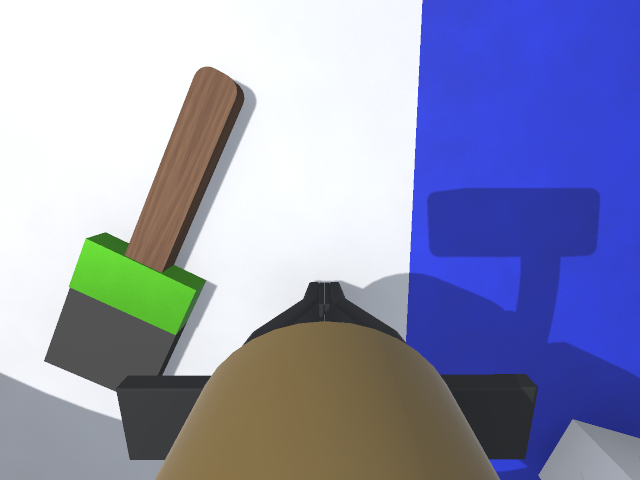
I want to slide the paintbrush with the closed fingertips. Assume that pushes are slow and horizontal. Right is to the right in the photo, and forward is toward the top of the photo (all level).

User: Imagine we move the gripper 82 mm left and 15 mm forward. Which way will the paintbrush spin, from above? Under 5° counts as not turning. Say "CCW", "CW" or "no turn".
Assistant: no turn

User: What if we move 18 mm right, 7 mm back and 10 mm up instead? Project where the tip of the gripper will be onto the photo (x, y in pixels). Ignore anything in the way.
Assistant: (363, 328)

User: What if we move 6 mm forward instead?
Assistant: (324, 292)
